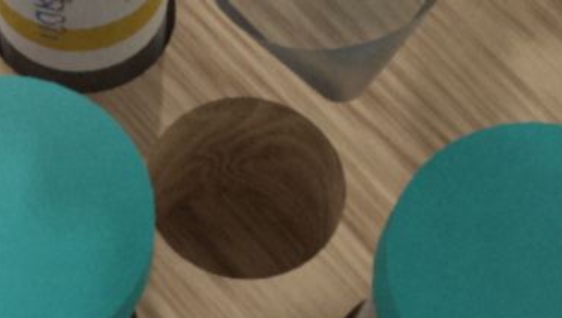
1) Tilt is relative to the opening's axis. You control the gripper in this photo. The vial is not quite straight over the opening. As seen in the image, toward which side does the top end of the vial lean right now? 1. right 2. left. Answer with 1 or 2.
2
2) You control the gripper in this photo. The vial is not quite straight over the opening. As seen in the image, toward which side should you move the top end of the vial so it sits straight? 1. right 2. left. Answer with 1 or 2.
1
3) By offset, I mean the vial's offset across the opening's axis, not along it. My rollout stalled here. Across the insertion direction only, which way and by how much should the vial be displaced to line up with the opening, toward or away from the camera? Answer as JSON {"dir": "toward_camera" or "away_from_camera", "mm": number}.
{"dir": "toward_camera", "mm": 3}
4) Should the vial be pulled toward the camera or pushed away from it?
pulled
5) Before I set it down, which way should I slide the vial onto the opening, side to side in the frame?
Left
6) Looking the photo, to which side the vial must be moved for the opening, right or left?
Left
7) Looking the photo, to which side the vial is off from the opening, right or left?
Right
